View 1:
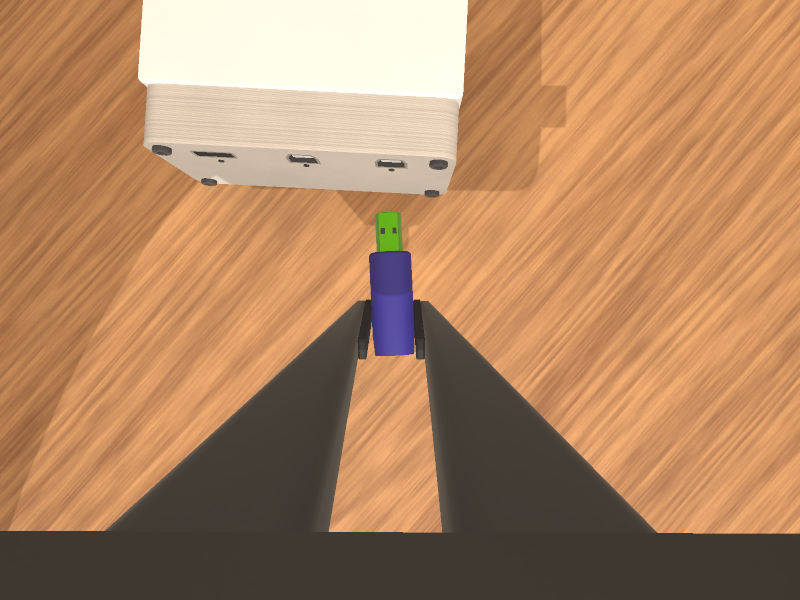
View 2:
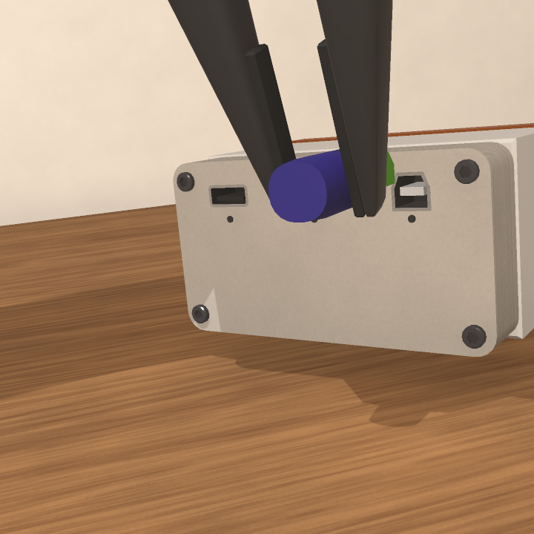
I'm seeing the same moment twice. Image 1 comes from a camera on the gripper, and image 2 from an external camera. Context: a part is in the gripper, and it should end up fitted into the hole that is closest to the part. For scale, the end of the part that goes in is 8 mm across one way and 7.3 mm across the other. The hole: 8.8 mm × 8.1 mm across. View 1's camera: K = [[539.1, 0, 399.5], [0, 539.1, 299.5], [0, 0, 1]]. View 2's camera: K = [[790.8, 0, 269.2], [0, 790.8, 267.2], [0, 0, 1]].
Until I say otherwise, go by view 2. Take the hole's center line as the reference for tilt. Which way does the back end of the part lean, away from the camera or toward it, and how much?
Toward the camera, 6 degrees.
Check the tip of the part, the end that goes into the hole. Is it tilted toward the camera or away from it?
Away from it
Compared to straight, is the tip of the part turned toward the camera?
No
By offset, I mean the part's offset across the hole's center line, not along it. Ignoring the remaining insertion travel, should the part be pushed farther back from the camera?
Yes.
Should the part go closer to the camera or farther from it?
Farther
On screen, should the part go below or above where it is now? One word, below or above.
below
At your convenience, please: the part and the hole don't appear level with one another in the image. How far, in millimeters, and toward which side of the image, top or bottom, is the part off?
Toward the top, 7.7 mm
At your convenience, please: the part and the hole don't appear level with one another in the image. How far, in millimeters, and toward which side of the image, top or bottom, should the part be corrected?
Toward the bottom, 7.7 mm
